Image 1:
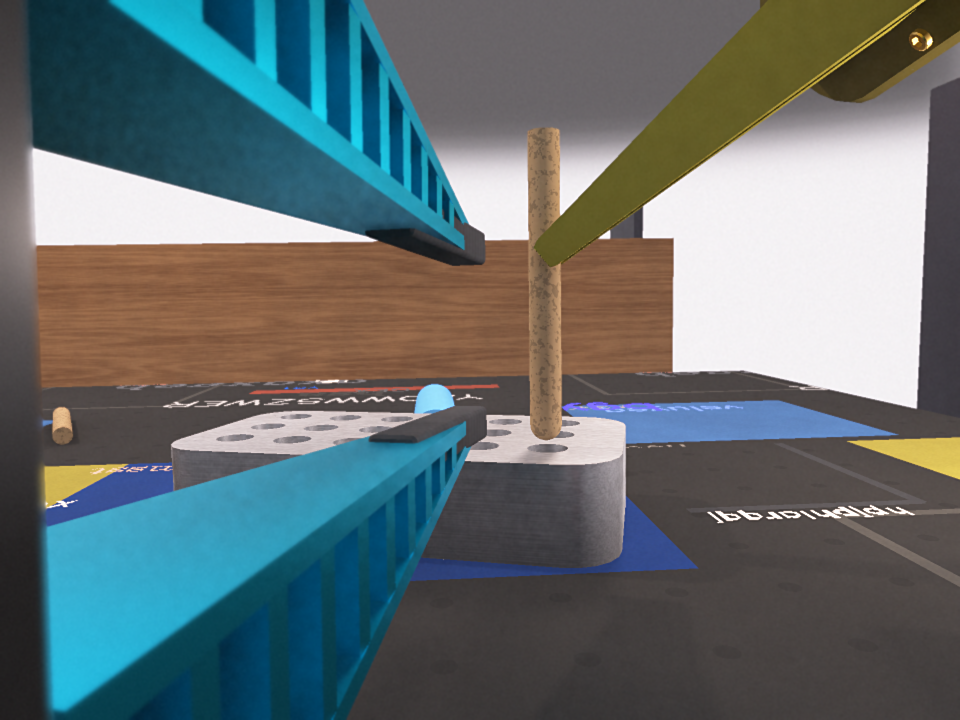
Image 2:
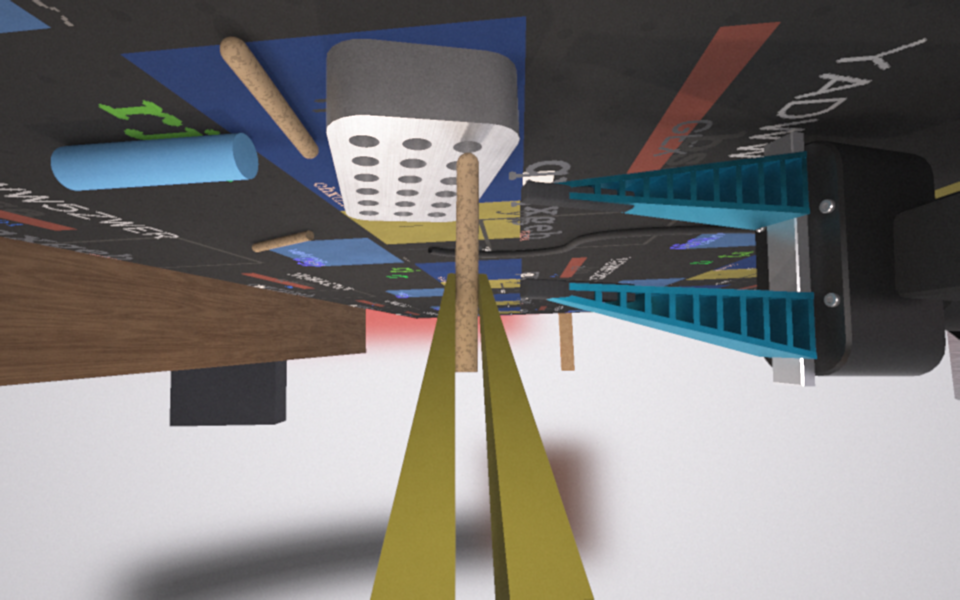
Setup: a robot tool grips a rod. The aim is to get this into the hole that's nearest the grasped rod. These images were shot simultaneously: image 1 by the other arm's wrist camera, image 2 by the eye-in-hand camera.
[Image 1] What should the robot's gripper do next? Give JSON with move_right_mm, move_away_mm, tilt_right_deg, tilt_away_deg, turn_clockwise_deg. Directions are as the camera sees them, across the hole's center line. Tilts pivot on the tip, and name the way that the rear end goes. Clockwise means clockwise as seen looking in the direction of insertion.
{"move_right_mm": 0.3, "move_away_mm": 0.1, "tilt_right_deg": 0, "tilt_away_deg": -2, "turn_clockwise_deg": 0}

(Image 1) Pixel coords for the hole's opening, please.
(547, 448)

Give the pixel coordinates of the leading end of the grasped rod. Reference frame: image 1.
(546, 439)

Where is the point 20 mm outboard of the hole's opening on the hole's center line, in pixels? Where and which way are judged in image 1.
(546, 357)

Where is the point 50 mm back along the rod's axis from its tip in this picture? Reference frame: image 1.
(544, 208)

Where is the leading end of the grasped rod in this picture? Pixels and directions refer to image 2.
(468, 153)

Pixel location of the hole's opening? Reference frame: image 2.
(467, 147)

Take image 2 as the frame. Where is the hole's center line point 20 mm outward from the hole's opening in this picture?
(469, 211)

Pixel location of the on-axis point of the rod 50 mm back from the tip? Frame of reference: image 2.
(466, 316)

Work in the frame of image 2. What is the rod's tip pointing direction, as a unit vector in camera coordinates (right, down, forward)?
[0.01, -1.00, 0.09]

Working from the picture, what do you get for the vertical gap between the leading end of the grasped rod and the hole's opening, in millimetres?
2 mm

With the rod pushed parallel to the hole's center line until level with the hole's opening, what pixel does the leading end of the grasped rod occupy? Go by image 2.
(467, 147)

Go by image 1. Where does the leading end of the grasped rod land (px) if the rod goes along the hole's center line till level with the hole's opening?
(546, 448)
